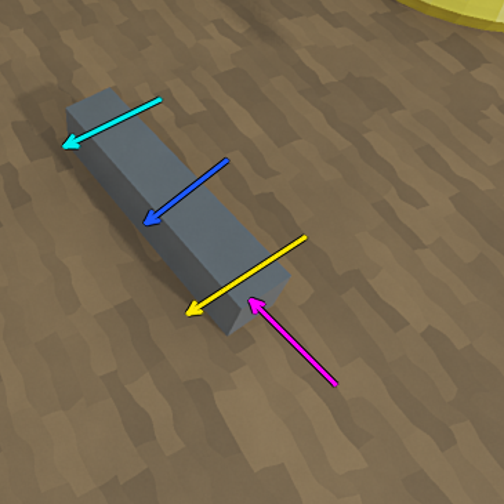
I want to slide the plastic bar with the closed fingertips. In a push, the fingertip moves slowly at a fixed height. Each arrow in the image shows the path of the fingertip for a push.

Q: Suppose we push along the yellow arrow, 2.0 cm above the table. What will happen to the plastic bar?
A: It slides, and turns clockwise by about 30° (seen from above).
